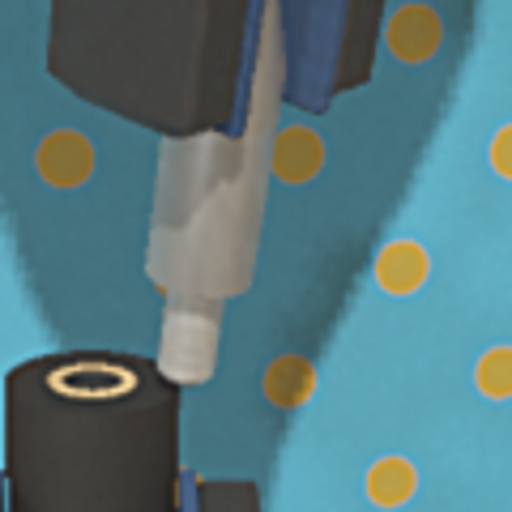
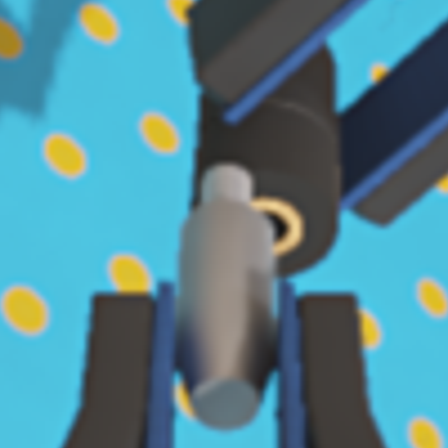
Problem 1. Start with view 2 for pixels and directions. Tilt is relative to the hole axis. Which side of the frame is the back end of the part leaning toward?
Right

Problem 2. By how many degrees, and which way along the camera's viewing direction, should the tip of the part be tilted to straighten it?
9.3° toward the camera

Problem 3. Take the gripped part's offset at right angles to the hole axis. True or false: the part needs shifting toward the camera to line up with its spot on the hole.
False

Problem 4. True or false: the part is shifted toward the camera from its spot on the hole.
True

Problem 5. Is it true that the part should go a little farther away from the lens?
Yes

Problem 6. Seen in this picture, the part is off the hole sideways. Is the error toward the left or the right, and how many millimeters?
Toward the left, 4 mm

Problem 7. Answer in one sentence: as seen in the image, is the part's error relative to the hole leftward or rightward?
Its error is leftward.

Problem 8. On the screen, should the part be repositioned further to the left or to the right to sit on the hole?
It should be repositioned further to the right.
